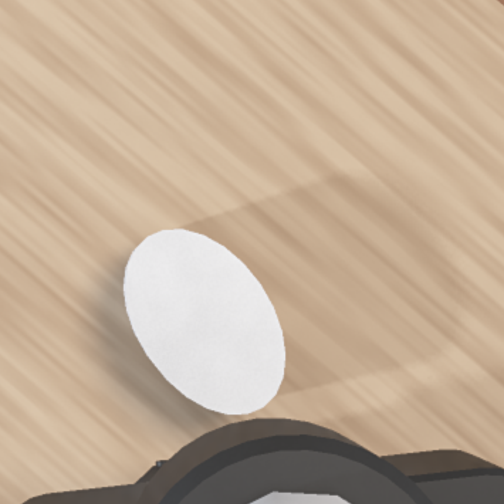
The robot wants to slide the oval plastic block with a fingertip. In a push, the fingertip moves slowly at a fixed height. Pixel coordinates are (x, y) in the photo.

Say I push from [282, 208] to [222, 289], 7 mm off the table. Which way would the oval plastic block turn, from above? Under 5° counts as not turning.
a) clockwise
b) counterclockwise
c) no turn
c
